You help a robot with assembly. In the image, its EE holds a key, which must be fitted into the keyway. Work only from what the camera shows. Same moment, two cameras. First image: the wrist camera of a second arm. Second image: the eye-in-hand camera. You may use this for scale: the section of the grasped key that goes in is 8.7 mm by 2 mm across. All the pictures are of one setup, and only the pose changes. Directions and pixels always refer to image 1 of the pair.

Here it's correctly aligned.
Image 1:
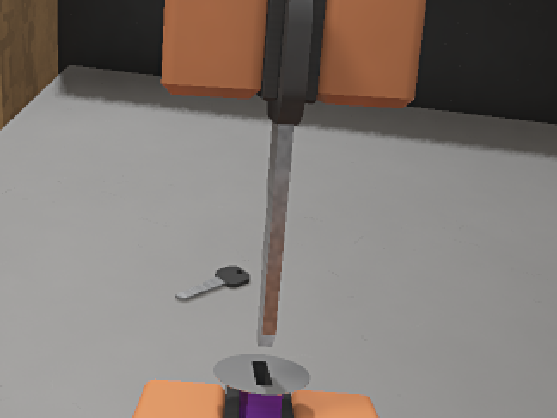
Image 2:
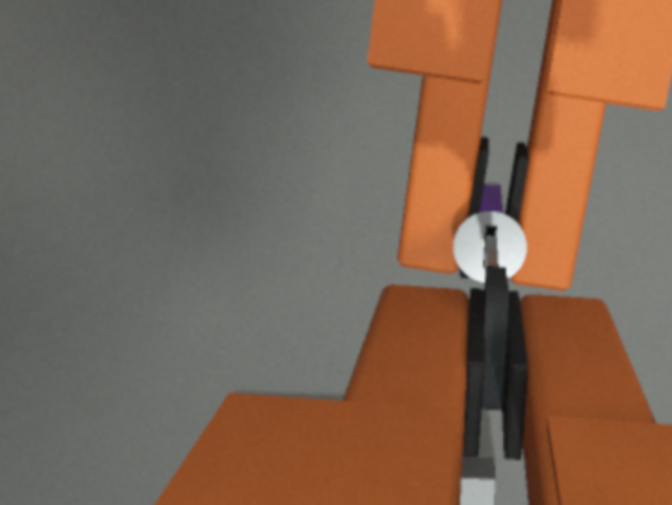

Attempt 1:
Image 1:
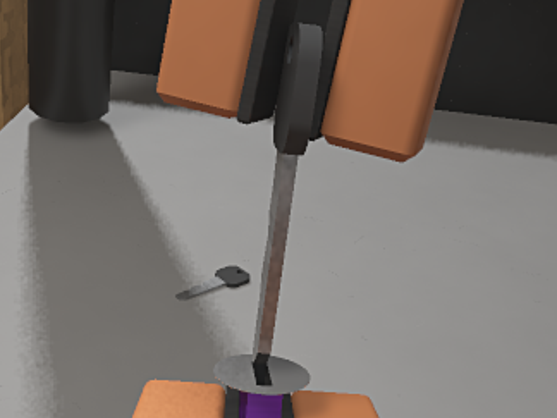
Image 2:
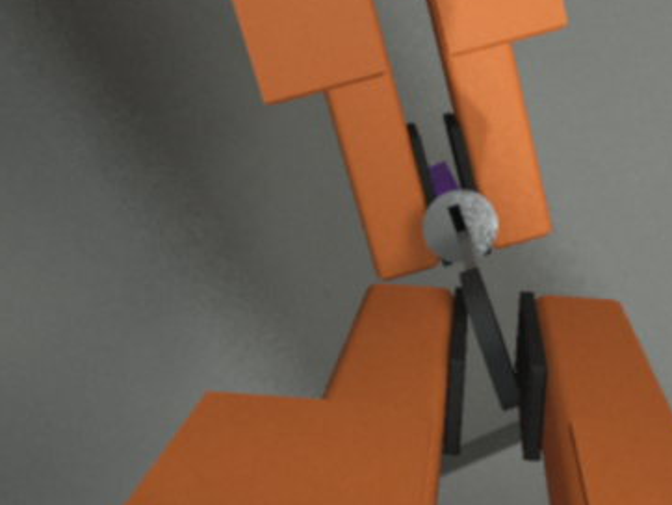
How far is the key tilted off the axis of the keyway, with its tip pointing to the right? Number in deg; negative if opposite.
-3
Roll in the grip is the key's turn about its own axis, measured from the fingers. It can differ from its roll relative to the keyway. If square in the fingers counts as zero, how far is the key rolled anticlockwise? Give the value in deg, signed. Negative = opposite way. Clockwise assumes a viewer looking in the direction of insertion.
22
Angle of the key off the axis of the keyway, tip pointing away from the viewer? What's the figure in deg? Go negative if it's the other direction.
0
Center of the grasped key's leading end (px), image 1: x=259, y=360
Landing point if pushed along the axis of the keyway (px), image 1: x=258, y=361
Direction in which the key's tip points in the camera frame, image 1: [-0.11, 0.97, 0.22]
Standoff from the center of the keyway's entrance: 0.2 mm

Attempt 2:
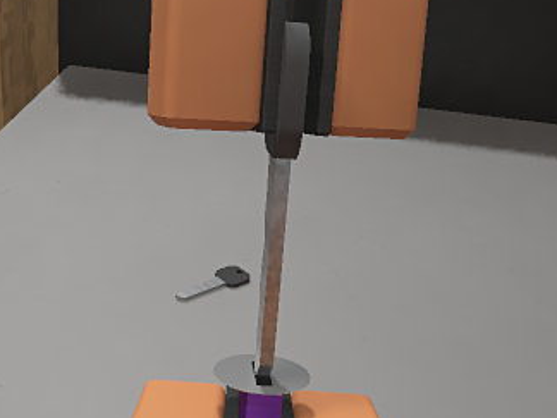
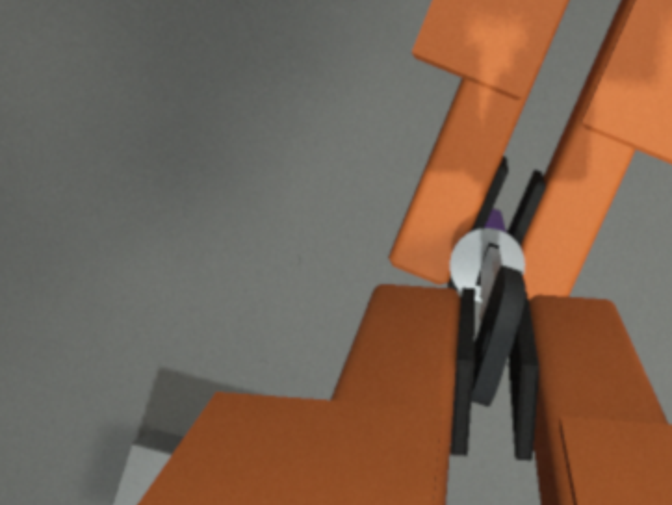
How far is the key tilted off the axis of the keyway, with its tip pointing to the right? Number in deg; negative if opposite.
0
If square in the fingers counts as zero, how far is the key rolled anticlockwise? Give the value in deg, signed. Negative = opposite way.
-14
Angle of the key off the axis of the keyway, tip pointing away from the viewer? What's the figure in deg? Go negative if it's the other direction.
0
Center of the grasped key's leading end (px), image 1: x=261, y=372
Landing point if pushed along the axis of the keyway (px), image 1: x=261, y=373
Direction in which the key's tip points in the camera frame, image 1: [-0.06, 0.97, 0.23]
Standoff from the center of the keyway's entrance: 0.2 mm

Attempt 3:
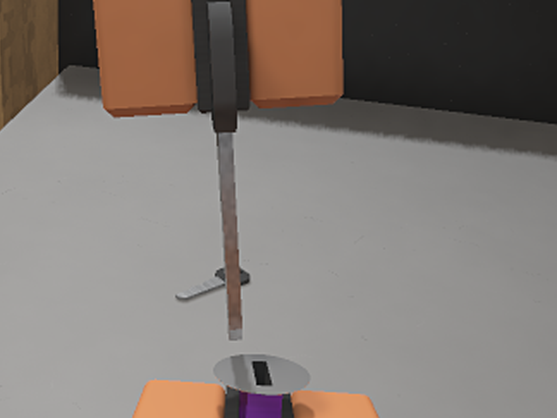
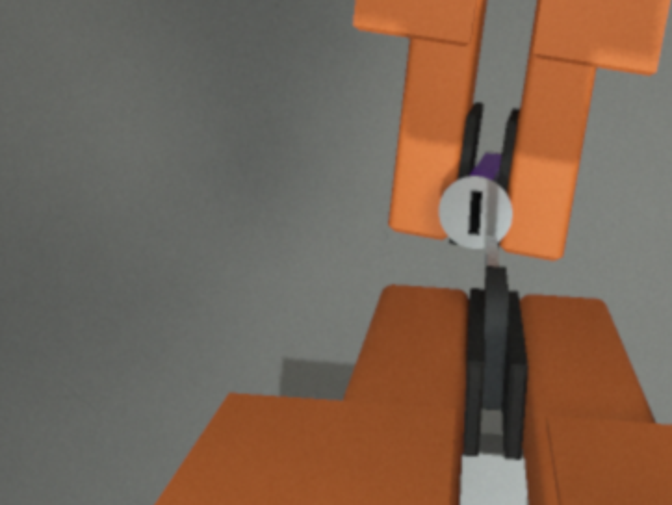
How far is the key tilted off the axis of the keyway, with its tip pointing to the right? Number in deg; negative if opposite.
7
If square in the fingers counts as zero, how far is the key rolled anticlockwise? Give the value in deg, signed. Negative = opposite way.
0
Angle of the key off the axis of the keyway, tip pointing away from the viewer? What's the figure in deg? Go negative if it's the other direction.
2
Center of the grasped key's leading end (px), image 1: x=235, y=337
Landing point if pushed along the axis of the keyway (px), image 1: x=233, y=353
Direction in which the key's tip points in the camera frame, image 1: [0.06, 0.97, 0.25]
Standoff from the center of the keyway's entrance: 2.8 mm

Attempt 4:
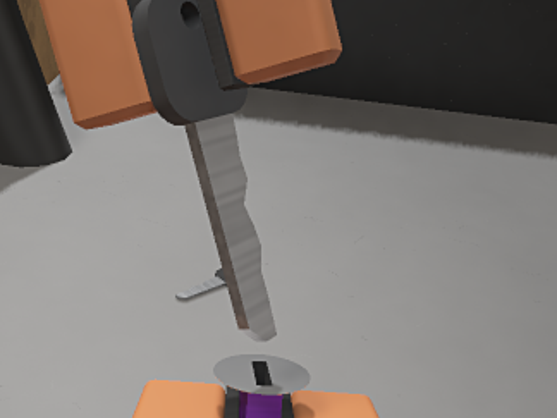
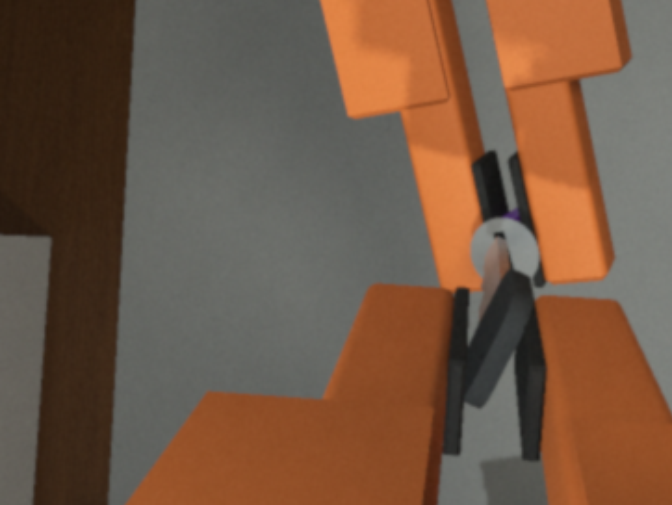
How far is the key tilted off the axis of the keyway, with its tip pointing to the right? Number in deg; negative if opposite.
19
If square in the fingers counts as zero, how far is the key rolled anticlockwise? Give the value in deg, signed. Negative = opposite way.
-22
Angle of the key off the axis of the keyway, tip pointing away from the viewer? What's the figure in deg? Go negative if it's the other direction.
-4
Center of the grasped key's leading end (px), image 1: x=266, y=338
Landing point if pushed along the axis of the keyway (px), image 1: x=263, y=377
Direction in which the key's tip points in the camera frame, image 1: [0.26, 0.96, 0.11]
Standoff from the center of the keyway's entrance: 6.2 mm

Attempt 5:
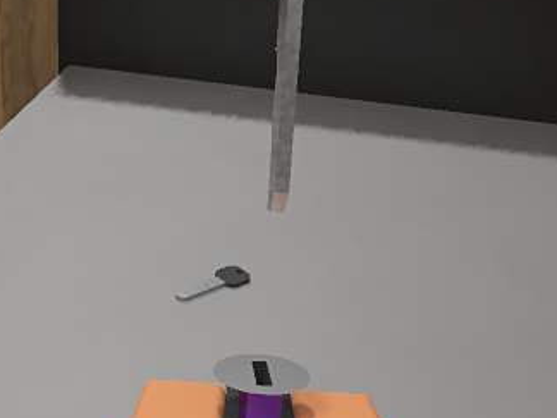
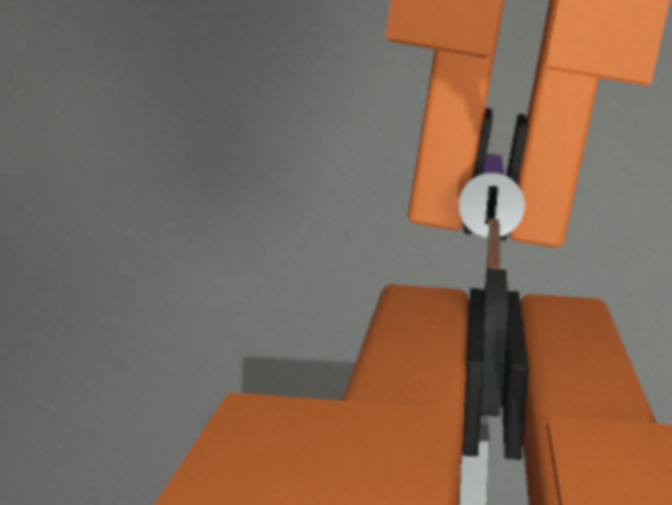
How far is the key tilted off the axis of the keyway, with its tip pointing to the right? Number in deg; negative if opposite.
1
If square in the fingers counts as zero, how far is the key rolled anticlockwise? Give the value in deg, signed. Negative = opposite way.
0
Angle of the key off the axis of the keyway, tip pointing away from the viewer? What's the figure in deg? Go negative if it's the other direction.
-6
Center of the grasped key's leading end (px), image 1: x=275, y=211
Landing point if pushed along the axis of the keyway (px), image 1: x=262, y=373
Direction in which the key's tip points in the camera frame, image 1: [-0.06, 0.99, 0.11]
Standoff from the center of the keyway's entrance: 25.1 mm
